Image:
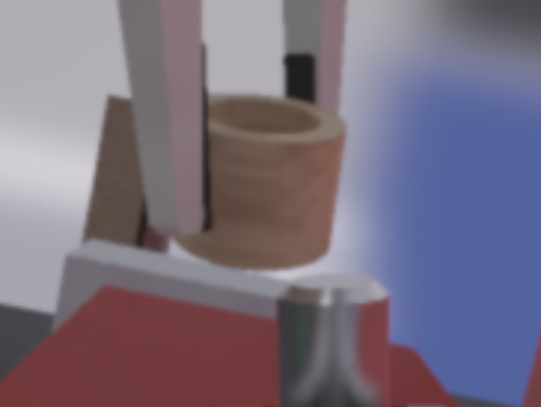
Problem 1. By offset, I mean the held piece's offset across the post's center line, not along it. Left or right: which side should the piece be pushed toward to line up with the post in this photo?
right
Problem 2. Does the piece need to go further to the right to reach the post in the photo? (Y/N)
Y
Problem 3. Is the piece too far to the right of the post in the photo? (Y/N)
N
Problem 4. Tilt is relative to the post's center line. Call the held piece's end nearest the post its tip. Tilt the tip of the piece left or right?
Right
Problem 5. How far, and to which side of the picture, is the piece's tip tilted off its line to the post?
7° to the left
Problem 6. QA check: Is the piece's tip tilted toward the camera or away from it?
The tip is tilted 16° away from the camera.
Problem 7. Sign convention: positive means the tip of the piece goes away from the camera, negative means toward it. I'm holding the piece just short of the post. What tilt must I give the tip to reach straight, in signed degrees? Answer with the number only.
-16
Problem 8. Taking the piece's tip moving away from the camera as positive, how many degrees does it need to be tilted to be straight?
-16°
